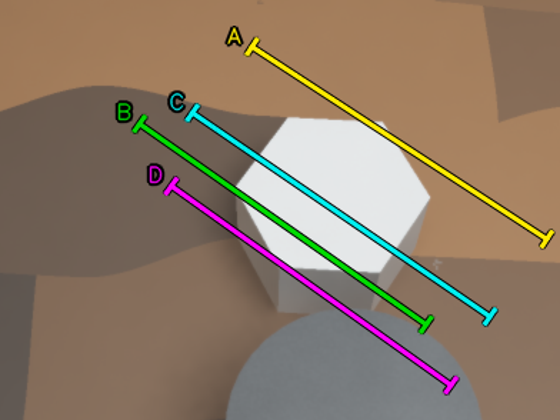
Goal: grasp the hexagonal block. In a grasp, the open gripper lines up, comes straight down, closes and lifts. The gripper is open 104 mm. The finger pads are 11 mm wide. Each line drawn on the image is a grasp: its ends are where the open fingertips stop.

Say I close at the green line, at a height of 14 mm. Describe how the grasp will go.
It's held firmly, and lifts cleanly.
